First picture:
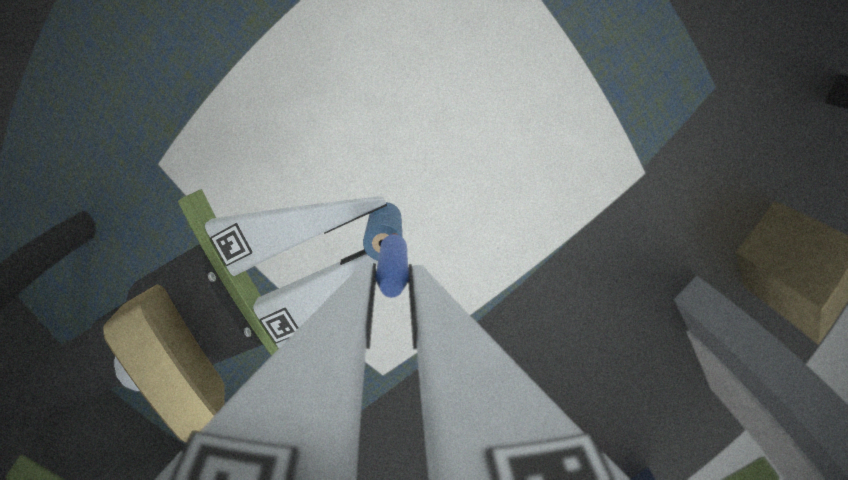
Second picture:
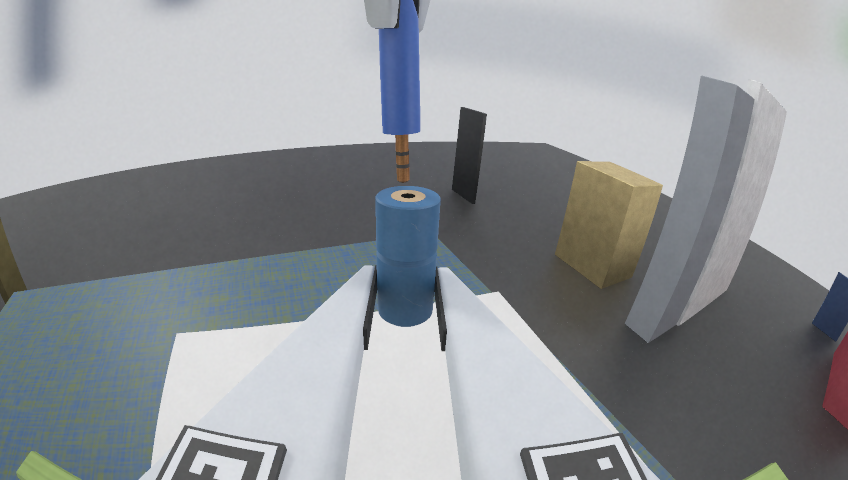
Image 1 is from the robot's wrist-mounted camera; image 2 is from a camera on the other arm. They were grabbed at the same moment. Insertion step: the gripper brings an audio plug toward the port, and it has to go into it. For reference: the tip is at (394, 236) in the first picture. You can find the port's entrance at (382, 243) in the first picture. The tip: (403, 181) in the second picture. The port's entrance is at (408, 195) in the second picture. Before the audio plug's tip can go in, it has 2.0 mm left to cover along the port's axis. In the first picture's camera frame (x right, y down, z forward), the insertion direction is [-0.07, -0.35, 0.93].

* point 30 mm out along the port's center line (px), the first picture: (380, 274)
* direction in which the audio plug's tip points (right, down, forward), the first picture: [-0.06, -0.29, 0.95]
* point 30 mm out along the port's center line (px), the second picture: (412, 80)
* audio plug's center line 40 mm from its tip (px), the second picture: (398, 33)
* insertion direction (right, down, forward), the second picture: [-0.04, 0.89, 0.46]
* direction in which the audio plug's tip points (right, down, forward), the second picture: [0.02, 0.89, 0.45]
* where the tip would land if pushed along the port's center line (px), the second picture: (403, 188)
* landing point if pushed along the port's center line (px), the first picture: (394, 235)
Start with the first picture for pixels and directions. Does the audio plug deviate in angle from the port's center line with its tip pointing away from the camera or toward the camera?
away
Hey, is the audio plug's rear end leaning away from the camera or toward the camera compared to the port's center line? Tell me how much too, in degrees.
toward, 3°
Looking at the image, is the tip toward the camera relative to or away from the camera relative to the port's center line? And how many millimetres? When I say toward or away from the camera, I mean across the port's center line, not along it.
toward, 4 mm
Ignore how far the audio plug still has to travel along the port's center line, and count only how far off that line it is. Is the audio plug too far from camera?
No
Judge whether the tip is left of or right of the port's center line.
right
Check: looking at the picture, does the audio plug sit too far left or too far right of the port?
Too far right
